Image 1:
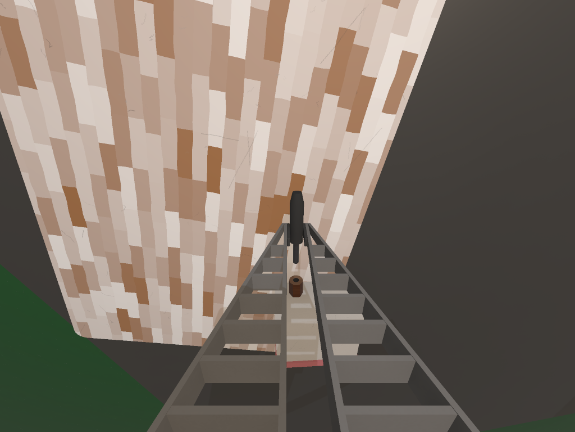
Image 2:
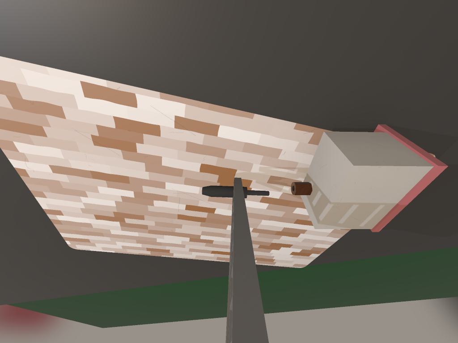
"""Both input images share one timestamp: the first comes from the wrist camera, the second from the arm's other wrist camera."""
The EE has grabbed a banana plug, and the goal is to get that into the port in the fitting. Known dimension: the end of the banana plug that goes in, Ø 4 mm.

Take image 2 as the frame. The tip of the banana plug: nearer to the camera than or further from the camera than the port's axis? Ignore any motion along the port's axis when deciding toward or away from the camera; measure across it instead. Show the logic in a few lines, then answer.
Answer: Image 2: tip at (269, 193), port at (293, 188)
Image 1: tip at (295, 262), port at (296, 280)
Let g be the gap along the axis, d the offset away from image 2's camera, and s the offset downward in image 2
s ≈ 4.2 mm
In image 2 it looks 18.4 mm out along the axis: 0.93 g + 0.36 d - 0.01 s = 18.4
In image 1 it looks -0.1 mm across the axis (right is positive): -0.78 d - 0.63 s = -0.1
Solving: g = 21.1 mm, d = -3.3 mm
Answer: Nearer
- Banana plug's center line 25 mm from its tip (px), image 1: (296, 232)
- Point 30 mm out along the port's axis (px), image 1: (295, 248)
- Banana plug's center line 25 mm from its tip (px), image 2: (237, 192)
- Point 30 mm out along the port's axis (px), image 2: (257, 188)
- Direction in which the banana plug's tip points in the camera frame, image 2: [1.00, 0.04, 0.02]
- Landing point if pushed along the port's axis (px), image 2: (295, 193)
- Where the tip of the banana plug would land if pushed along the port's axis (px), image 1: (295, 284)

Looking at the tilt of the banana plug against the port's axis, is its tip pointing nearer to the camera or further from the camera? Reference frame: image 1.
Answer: Nearer

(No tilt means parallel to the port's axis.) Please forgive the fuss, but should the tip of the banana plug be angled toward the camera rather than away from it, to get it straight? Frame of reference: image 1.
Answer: No
